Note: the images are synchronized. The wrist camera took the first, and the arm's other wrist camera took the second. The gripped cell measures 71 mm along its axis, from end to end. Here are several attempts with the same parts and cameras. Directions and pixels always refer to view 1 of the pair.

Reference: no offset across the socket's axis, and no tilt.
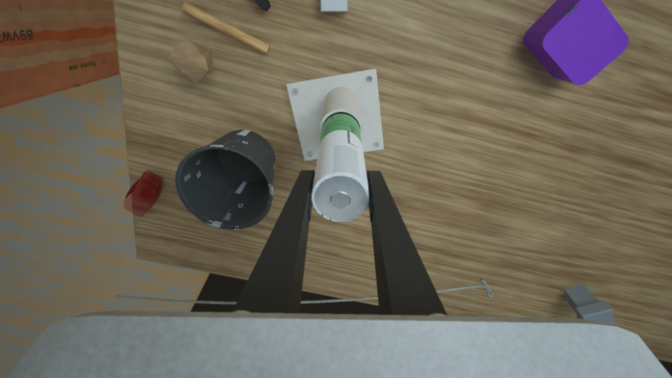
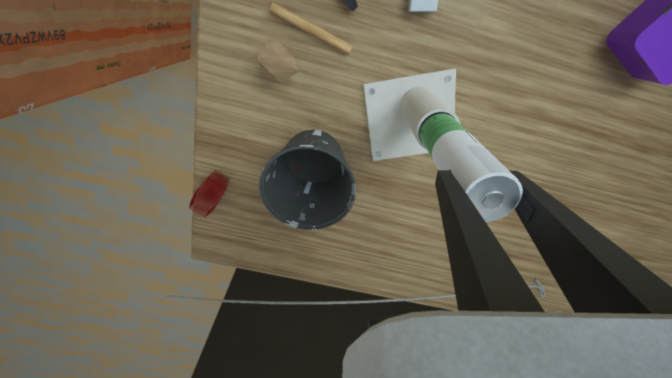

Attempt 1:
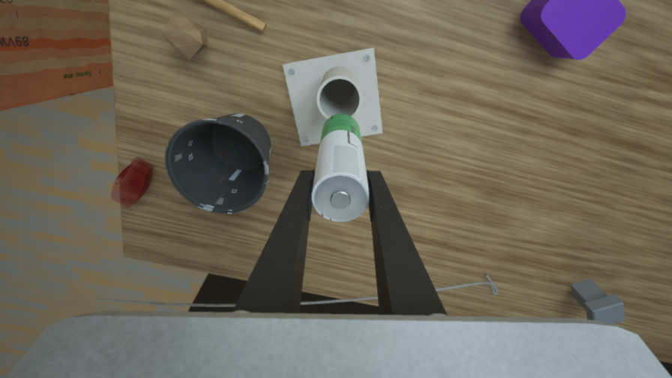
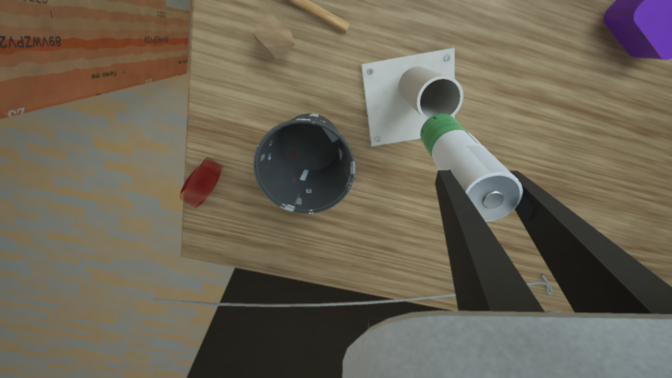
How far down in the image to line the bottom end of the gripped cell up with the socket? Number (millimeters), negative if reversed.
-16.8
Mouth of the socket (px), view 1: (339, 99)
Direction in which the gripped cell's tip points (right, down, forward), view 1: [0.02, -0.50, 0.86]
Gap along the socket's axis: 3.5 mm

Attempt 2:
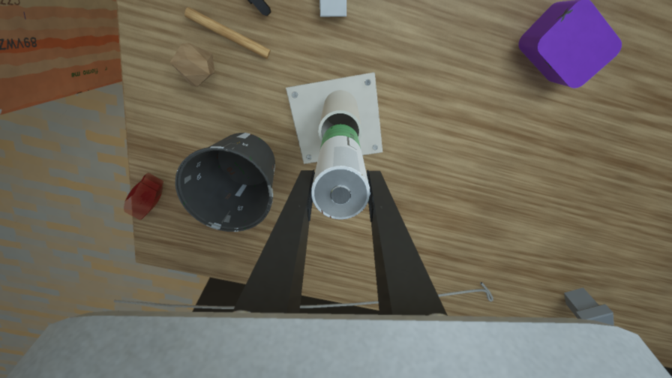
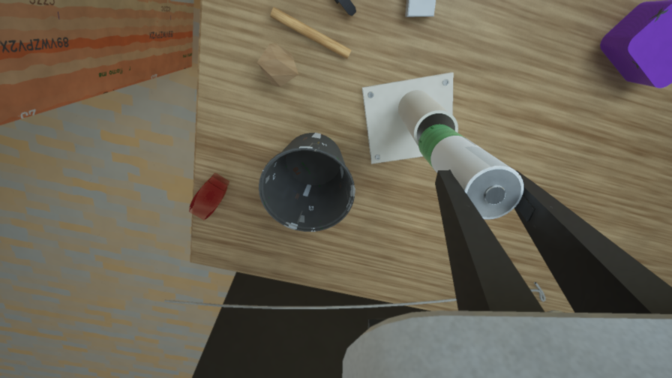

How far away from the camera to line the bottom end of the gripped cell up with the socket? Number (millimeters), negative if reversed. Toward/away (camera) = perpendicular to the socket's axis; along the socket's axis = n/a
-4.9
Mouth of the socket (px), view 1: (340, 132)
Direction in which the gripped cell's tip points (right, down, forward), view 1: [0.01, -0.40, 0.92]
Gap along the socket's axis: 3.9 mm

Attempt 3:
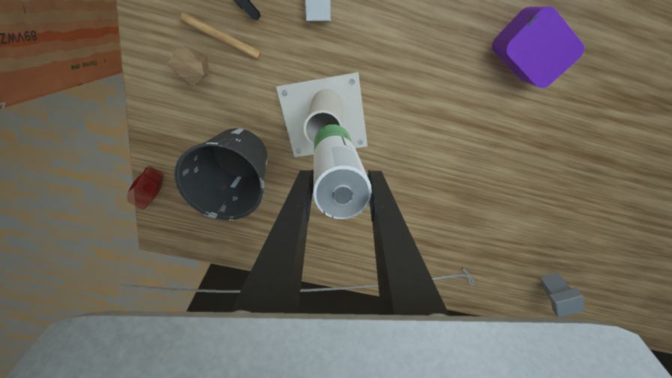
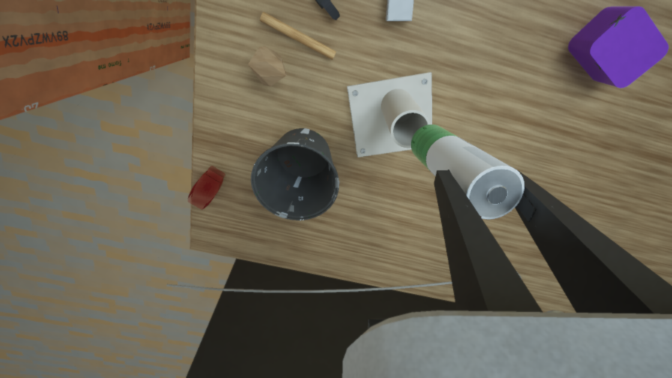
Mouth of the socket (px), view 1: (323, 129)
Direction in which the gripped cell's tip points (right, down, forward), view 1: [-0.06, -0.40, 0.91]
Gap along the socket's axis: 21.2 mm

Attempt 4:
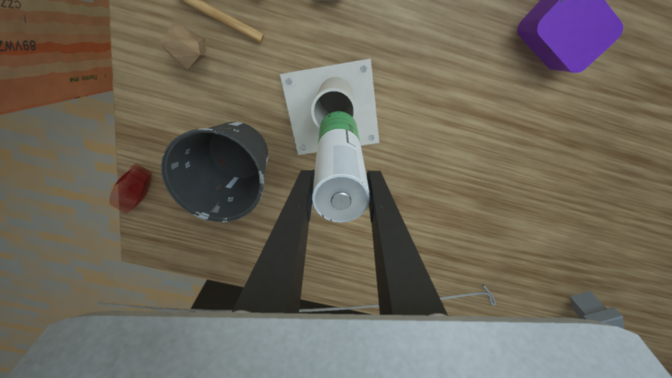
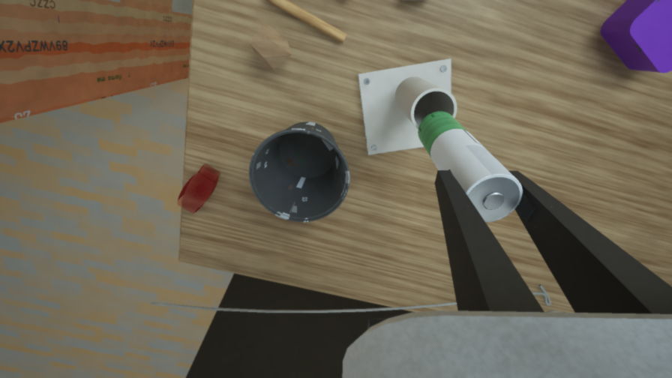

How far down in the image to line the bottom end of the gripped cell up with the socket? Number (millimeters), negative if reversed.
-9.6
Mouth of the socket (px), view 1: (333, 111)
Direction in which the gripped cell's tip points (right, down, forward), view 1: [-0.01, -0.53, 0.85]
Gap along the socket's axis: 1.3 mm
